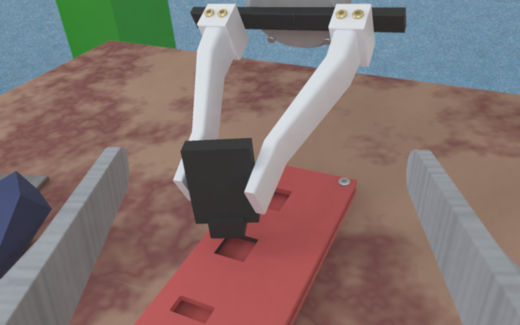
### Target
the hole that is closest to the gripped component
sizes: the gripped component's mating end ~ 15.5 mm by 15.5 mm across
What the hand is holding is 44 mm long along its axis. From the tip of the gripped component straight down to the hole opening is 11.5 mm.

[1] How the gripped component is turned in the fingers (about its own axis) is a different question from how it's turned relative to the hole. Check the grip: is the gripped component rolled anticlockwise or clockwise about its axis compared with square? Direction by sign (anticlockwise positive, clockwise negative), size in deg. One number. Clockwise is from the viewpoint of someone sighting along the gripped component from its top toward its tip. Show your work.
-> Across its tip, its midline runs from (214, 228) to (246, 227)
Square in the fingers, that would run from (216, 224) to (244, 230)
So it's rolled about 18° anticlockwise
Final answer: 18
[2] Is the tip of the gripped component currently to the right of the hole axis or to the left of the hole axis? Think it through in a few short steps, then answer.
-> Tip at (230, 227), hole at (236, 246)
Gap along the axis ≈ 11.5 mm
Pushed straight in, it lands at (232, 246)
Its miss has a component of 3.4 px to the left
Scale that way ≈ 2.13 px/mm
Offset = 3.4 / 2.13 = 1.6 mm
Final answer: left
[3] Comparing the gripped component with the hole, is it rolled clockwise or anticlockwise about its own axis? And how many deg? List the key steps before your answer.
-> Across its tip, its midline runs from (214, 228) to (246, 227)
Matched to the hole, that would run from (216, 224) to (244, 231)
So it's rolled about 21° anticlockwise
Final answer: anticlockwise, 21 degrees
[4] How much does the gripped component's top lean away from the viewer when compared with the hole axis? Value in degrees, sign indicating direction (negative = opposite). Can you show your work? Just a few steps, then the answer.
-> If it were straight, the gripped component would be seen about 49° from end-on
It's seen about 52° from end-on
Its top leans 52 - 49 = 3° away from the viewer, so its tip points toward the viewer
Final answer: 3
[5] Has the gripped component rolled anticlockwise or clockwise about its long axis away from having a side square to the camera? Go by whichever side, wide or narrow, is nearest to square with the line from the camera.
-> clockwise
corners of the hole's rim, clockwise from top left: (229, 231), (258, 239), (243, 262), (213, 253)
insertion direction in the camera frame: [0.07, 0.83, 0.55]
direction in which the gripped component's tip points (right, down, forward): [0.10, 0.86, 0.50]
